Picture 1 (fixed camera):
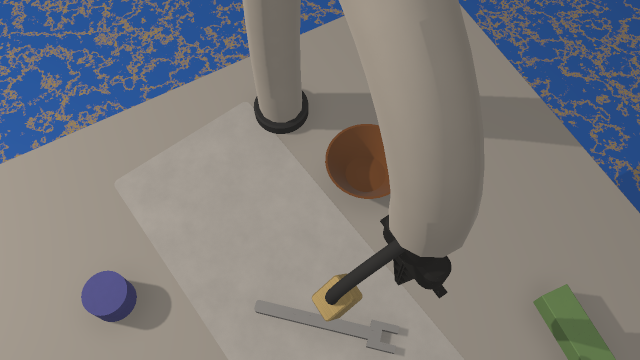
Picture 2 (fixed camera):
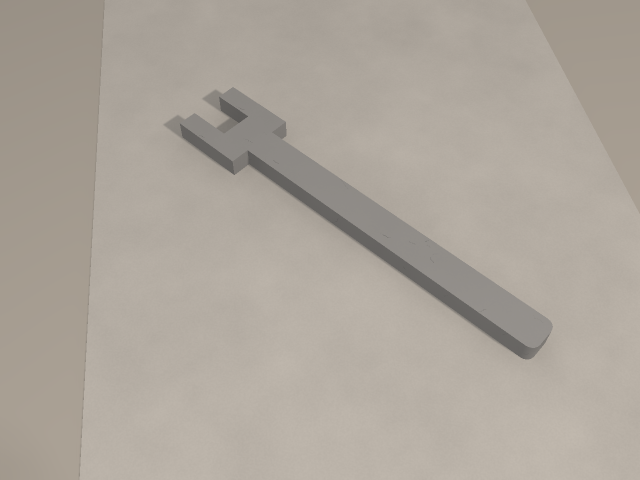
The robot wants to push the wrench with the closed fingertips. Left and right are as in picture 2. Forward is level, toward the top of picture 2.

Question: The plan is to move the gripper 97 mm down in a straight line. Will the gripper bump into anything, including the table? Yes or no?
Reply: No
